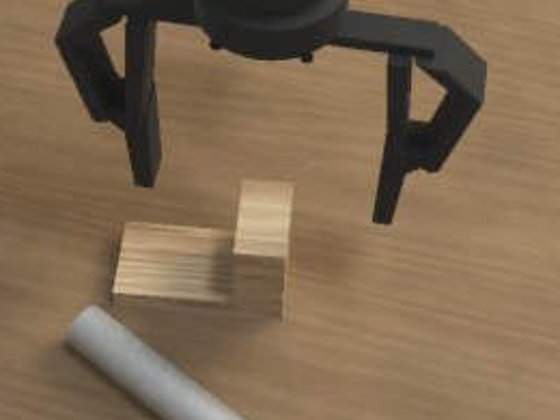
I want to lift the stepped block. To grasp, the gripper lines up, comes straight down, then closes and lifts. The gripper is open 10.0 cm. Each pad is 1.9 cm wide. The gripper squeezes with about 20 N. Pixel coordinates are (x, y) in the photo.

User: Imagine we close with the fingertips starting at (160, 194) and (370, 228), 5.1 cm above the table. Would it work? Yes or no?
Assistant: Yes
